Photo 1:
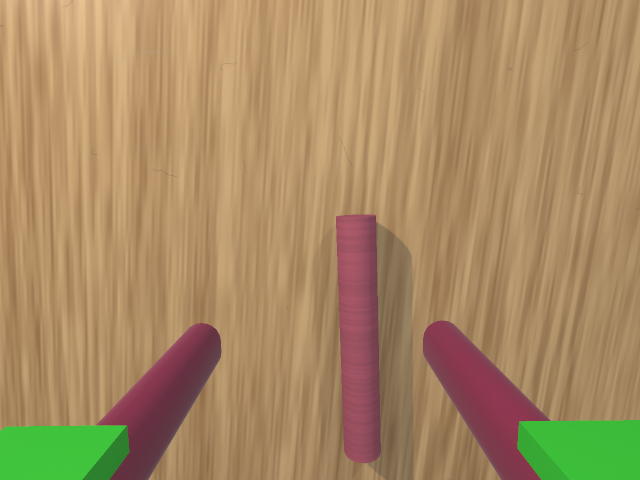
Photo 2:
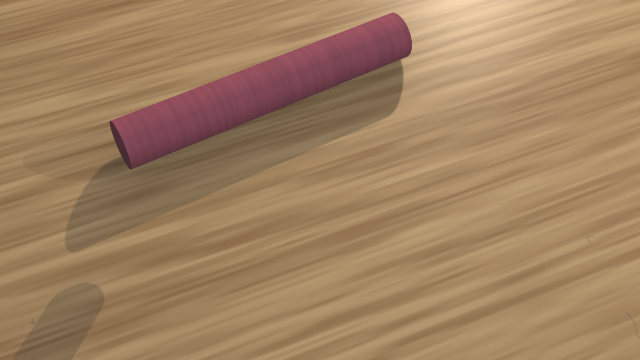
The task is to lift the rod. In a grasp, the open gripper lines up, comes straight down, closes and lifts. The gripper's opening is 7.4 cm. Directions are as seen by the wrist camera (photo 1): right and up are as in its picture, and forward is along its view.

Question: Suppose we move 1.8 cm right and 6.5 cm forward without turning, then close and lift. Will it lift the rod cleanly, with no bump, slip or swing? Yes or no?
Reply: No
